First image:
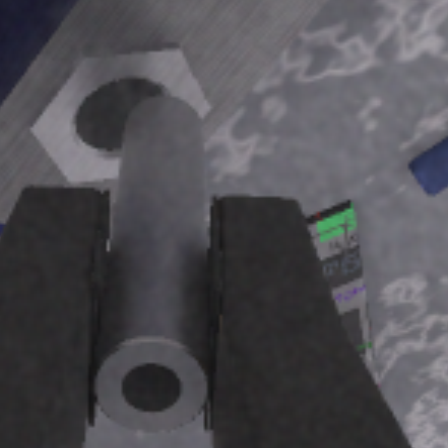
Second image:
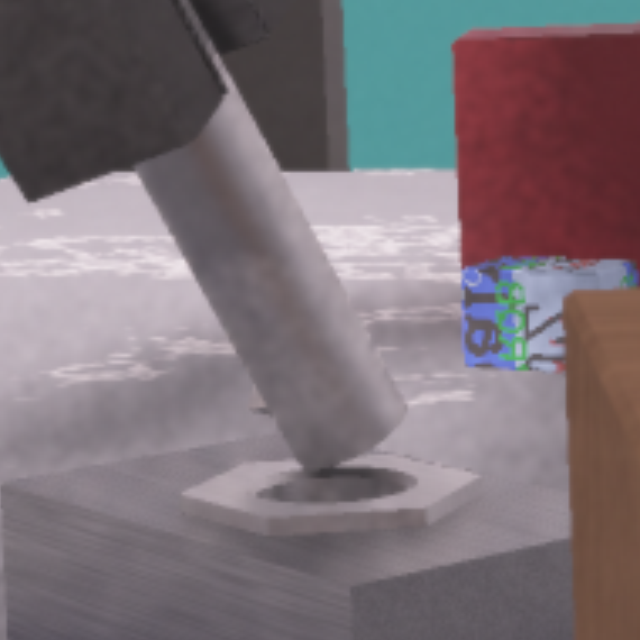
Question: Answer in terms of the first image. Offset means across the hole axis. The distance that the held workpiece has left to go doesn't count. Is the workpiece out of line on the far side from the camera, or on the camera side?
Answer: On the far side from the camera, 2.1 mm.
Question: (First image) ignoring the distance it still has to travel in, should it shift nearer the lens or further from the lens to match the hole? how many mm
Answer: nearer the lens, 2.1 mm
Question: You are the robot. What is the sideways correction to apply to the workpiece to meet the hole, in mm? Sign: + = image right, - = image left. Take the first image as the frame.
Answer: -4.4 mm
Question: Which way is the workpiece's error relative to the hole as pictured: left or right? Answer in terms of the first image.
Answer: Right
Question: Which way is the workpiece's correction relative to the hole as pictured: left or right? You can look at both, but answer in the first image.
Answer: Left
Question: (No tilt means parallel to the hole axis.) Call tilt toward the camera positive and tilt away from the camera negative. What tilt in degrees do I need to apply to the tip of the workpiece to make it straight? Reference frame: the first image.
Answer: +25°
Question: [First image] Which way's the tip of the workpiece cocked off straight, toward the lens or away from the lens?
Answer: Away
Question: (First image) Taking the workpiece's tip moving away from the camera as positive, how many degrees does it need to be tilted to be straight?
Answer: -25°
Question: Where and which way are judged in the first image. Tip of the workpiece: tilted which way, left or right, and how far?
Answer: 12° to the right
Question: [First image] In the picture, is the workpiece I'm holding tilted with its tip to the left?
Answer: No
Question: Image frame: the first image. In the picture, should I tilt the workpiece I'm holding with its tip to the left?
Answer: Yes
